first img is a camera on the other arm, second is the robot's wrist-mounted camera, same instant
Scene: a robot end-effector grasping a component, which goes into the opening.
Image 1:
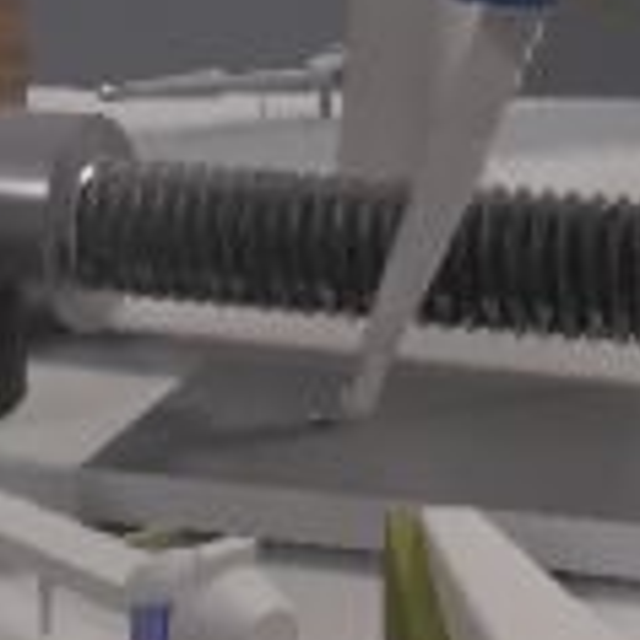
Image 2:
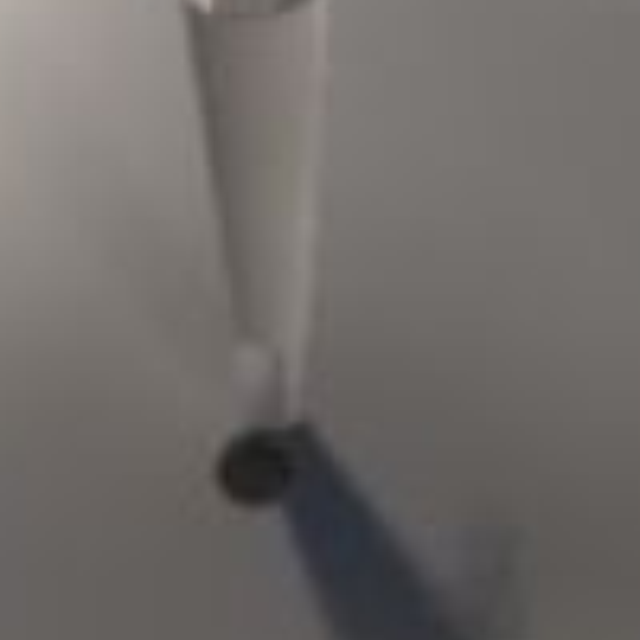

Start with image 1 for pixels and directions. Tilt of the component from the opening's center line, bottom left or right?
Left
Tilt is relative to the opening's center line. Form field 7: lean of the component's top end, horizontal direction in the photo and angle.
Right, 20.5°
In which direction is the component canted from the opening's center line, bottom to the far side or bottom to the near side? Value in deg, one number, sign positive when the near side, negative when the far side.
2.8
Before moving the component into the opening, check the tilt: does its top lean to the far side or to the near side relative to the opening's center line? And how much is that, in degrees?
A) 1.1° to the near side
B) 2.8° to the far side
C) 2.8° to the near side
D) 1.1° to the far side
B
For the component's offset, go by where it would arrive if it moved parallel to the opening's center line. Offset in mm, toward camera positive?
1.2 mm
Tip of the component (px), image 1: [353, 408]
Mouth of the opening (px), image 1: [325, 420]
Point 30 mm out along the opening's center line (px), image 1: [329, 146]
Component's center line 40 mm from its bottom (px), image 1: [497, 56]
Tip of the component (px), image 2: [273, 403]
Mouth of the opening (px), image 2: [254, 469]
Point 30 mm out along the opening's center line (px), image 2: [293, 277]
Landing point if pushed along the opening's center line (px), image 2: [271, 414]
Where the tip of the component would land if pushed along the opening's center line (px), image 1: [353, 424]
